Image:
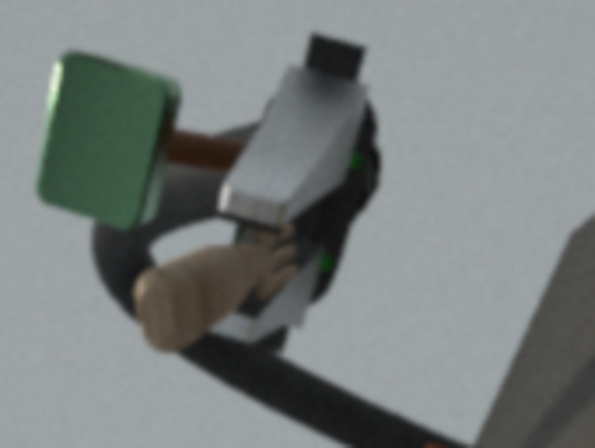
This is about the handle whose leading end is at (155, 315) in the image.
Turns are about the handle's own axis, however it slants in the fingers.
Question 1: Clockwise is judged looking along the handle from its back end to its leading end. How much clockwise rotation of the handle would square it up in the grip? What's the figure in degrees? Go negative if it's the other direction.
-21
